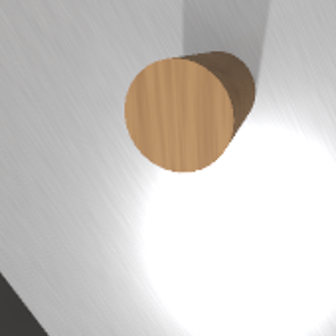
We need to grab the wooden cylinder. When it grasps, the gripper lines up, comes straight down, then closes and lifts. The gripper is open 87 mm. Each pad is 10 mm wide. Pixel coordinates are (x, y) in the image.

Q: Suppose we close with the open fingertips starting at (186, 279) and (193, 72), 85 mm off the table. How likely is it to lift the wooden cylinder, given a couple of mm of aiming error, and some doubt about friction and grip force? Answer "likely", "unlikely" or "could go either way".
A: unlikely
